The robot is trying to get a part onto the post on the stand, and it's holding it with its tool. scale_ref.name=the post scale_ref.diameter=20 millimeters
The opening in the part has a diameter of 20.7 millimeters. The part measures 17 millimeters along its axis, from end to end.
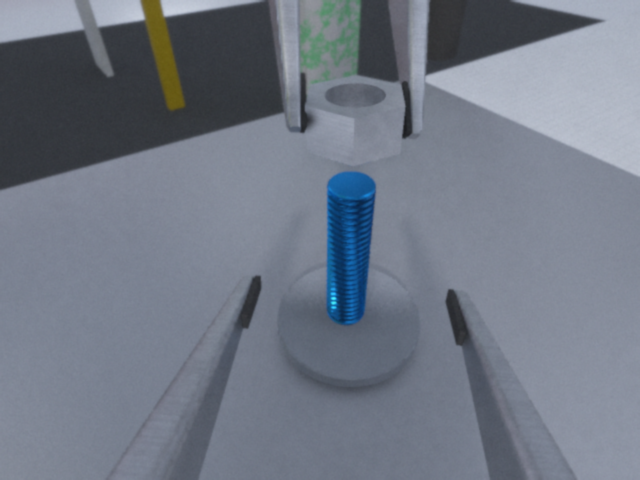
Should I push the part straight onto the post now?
Yes. It's lined up and straight, so slide it straight on.
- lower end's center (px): [353, 140]
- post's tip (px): [351, 183]
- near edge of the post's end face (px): [351, 196]
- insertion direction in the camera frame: [0.01, 0.75, 0.66]
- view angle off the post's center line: 56°
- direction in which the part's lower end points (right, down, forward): [0.03, 0.75, 0.66]
